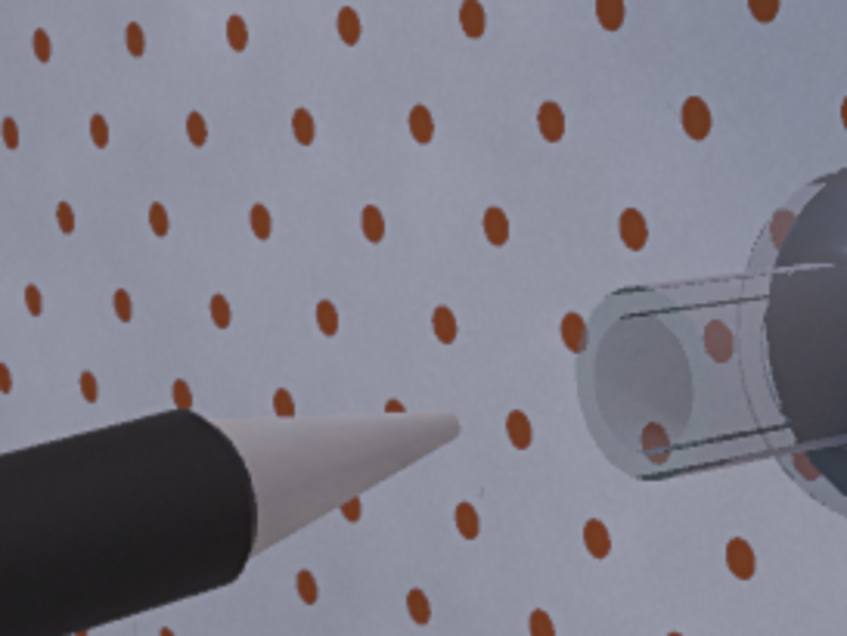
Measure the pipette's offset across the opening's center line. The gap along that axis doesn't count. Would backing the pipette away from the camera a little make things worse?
Yes

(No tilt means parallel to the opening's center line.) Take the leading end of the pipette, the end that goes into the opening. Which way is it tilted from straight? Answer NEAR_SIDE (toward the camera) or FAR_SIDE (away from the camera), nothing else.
NEAR_SIDE

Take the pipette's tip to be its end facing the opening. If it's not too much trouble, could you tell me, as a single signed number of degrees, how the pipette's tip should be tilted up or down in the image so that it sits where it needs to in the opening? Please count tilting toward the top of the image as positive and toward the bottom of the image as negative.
-6°

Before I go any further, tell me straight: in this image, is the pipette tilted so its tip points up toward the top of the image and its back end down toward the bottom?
Yes

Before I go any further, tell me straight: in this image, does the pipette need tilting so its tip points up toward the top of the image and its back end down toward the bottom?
No
